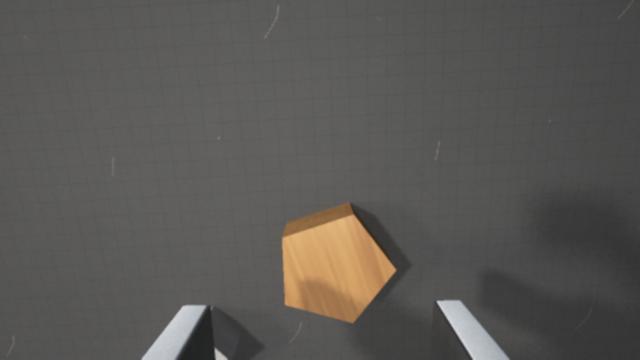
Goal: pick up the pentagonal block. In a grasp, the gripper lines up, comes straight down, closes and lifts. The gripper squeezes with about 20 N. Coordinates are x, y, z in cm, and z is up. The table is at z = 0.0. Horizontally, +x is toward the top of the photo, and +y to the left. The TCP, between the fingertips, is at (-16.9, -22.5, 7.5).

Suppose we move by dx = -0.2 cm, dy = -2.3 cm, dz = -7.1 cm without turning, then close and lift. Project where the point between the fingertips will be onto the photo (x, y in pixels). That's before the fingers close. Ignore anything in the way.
(363, 246)

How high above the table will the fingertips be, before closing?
0.5 cm

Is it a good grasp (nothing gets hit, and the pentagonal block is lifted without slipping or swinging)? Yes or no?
No

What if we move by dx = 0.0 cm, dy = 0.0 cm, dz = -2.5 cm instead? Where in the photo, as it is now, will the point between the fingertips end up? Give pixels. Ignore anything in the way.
(321, 289)

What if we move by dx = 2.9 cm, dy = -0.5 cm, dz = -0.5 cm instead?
(338, 243)

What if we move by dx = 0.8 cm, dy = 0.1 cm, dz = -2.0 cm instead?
(319, 279)

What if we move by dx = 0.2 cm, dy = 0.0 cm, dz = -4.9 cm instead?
(321, 258)

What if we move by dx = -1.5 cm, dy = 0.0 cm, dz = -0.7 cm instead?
(322, 356)
